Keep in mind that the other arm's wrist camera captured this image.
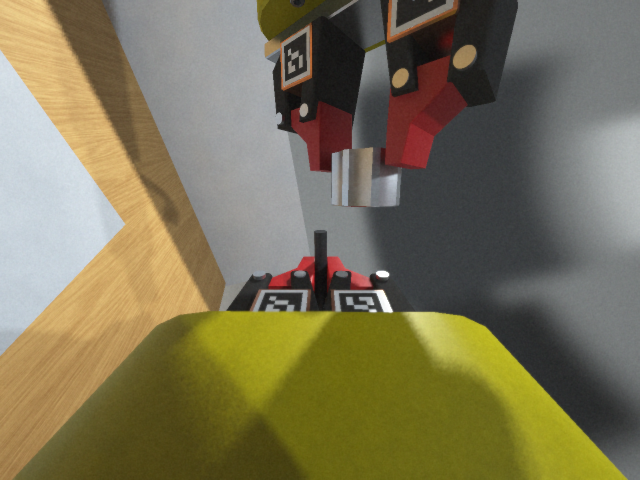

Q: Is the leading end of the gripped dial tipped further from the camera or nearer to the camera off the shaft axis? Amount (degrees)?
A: Nearer, 5.2°
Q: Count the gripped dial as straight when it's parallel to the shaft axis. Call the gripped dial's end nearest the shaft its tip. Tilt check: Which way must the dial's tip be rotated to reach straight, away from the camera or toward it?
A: The tip must be rotated 5.2° away from the camera.
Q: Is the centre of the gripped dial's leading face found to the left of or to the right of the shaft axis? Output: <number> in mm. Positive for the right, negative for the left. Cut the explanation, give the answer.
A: 18
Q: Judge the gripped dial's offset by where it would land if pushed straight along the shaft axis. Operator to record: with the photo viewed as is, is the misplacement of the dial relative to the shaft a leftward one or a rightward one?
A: Rightward
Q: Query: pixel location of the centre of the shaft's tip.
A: [320, 231]
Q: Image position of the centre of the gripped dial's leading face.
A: [364, 204]
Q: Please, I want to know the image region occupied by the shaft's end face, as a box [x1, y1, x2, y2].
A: [314, 229, 326, 233]
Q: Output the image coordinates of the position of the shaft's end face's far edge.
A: [321, 229]
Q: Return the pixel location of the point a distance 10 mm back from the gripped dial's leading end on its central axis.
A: [365, 179]
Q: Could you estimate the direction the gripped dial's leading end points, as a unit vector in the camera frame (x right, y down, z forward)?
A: [0.00, 0.98, 0.21]
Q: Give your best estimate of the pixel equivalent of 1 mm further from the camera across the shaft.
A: 0.7
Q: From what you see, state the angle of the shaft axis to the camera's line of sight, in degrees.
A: 74.9°
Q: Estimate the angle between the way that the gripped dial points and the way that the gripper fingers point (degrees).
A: 0.0°
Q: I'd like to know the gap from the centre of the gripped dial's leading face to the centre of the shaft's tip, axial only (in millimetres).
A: 11 mm
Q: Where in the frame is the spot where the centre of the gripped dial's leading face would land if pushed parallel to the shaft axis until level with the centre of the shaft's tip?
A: [363, 231]
